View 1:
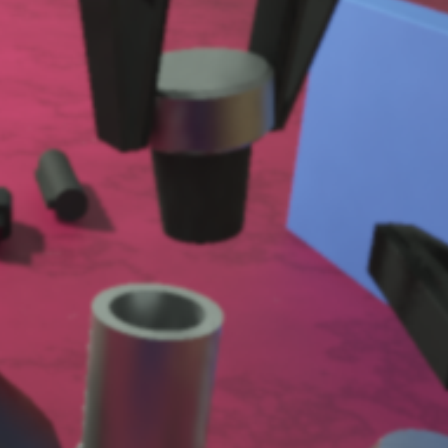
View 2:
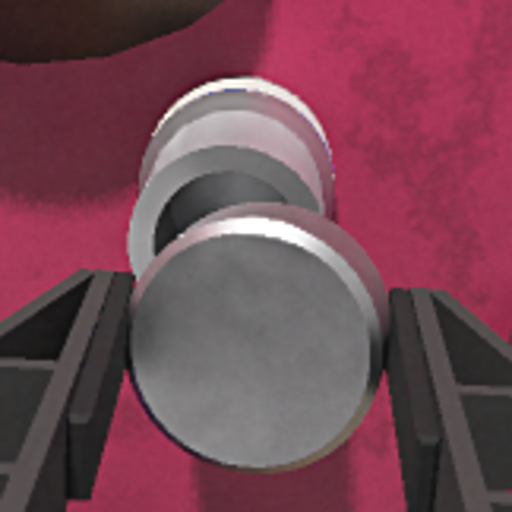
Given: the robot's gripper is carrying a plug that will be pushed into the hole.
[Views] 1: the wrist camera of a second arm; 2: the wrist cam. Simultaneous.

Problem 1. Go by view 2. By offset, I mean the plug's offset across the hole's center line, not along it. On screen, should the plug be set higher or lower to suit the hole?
higher
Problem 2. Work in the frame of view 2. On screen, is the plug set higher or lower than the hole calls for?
lower
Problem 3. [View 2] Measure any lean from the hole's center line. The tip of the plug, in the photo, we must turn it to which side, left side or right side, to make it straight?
left
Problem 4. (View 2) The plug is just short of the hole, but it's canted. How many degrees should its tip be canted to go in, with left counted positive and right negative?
+9°
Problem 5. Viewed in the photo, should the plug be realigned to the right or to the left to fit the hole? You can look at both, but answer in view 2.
Left
